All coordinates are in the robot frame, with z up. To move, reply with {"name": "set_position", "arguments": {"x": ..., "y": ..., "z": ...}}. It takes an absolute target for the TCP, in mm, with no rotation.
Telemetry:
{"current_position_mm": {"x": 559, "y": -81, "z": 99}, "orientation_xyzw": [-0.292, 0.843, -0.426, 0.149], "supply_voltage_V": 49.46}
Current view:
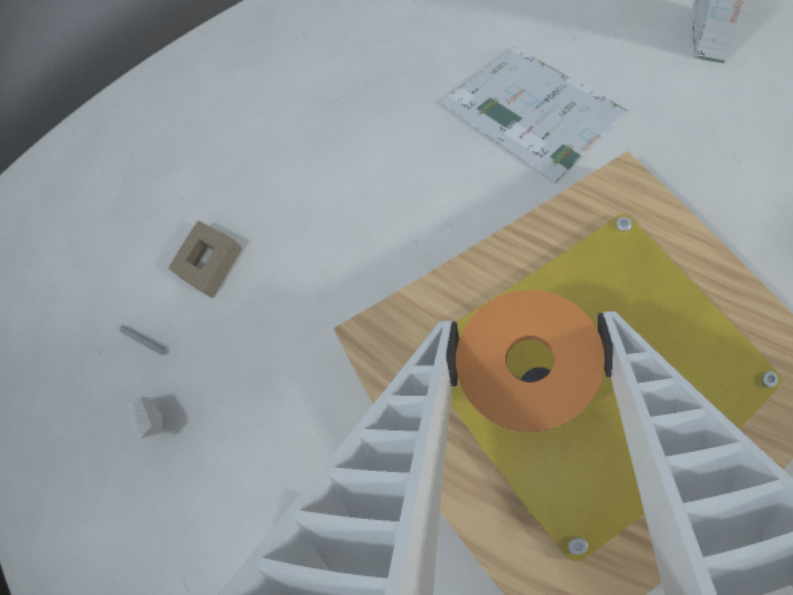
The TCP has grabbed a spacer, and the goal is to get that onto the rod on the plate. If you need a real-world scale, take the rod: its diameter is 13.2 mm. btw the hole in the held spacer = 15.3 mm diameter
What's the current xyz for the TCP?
{"x": 559, "y": -81, "z": 99}
